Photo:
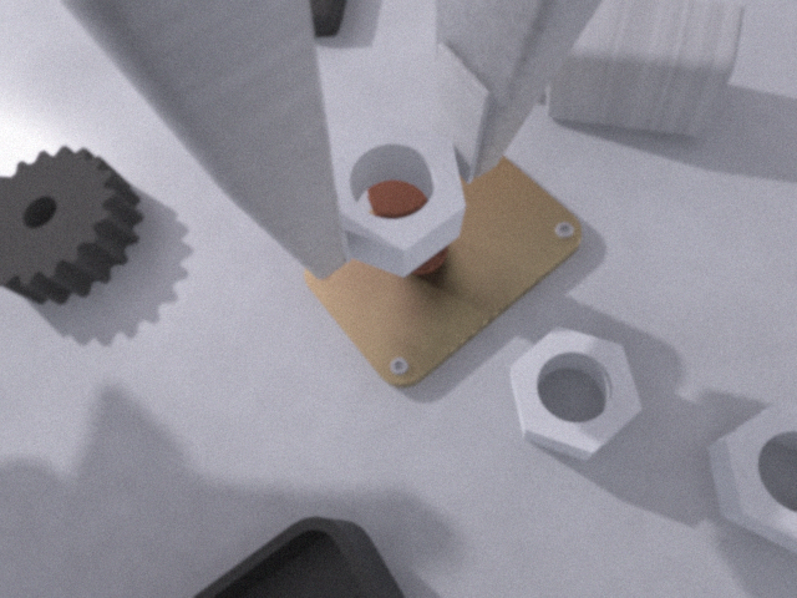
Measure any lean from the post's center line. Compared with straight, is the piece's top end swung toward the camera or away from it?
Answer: The top end is swung toward the camera.
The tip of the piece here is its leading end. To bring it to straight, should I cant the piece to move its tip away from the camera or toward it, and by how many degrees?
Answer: Tip toward the camera, 7°
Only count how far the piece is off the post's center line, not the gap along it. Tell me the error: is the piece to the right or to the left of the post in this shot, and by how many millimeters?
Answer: To the left, 3.3 millimeters
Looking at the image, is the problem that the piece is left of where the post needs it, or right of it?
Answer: It's left of it.
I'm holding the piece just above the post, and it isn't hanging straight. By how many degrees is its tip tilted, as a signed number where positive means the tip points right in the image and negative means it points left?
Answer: -9°
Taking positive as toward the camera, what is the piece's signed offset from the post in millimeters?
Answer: +10.8 mm
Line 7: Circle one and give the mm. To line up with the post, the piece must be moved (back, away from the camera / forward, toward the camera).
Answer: Back, away from the camera, 10.8 mm
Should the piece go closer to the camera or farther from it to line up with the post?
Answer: Farther
